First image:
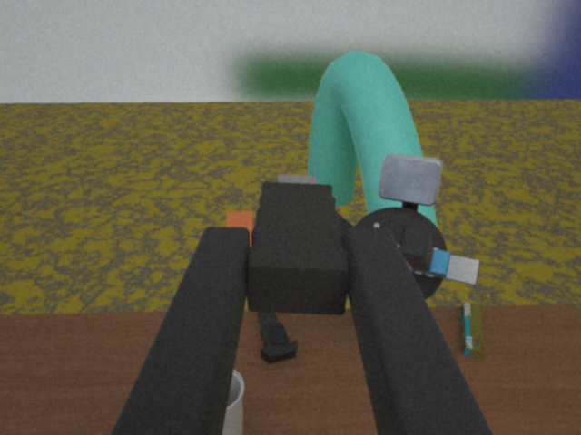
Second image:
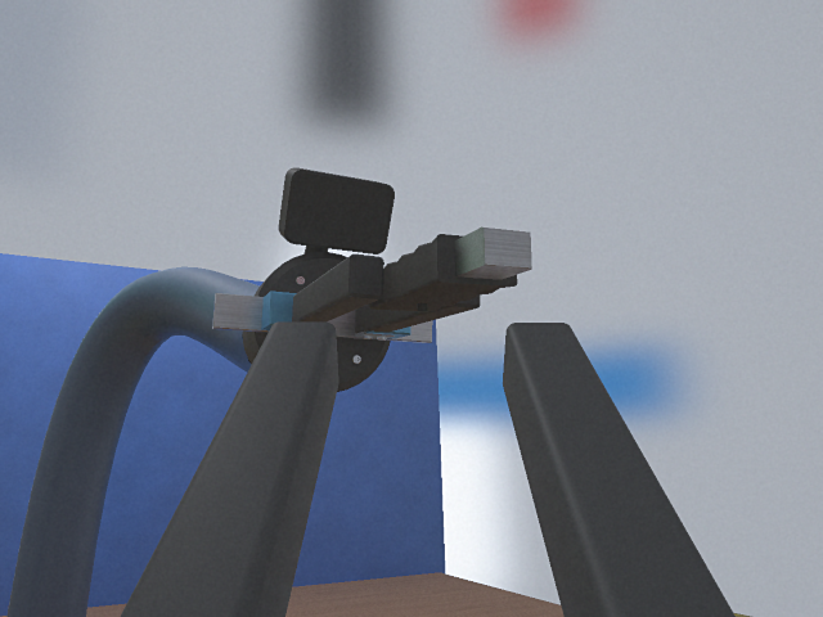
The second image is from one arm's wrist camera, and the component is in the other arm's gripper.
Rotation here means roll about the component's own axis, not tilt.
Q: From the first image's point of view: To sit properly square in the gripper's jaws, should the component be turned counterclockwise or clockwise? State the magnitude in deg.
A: Counterclockwise, 2°
